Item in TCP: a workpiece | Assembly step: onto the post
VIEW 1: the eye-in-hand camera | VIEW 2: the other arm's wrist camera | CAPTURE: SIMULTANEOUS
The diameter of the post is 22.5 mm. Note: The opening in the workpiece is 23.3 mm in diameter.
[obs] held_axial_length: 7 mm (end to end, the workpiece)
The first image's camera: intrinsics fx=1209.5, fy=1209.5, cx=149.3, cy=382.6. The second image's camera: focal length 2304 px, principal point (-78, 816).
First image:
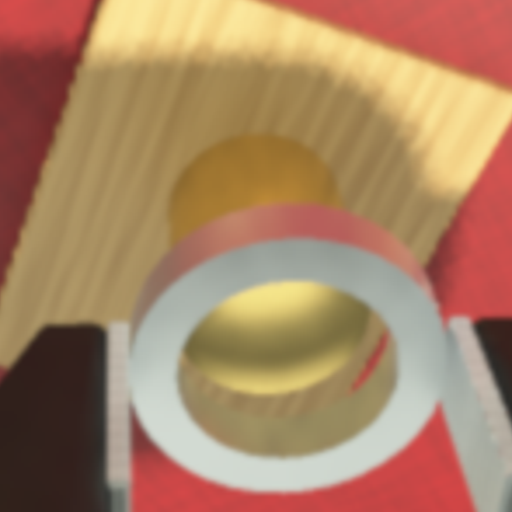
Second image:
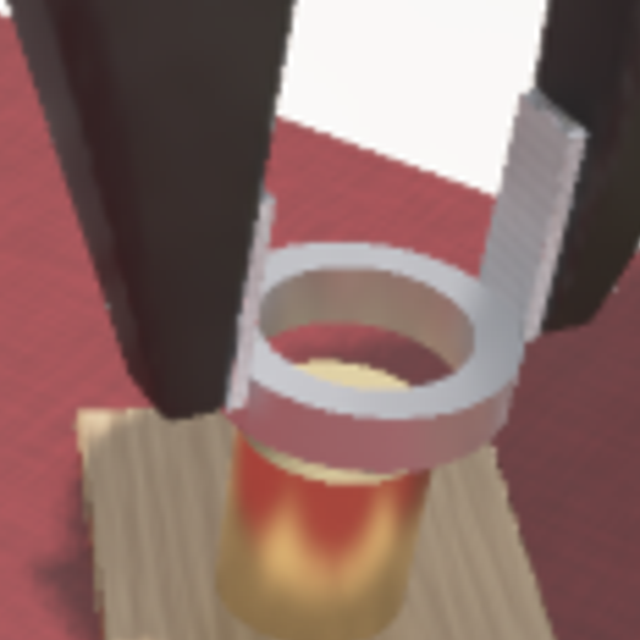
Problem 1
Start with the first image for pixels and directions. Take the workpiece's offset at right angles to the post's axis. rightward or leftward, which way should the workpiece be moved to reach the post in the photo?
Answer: leftward

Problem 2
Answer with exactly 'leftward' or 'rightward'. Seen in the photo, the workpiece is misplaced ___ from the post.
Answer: rightward

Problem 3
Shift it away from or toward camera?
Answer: Away
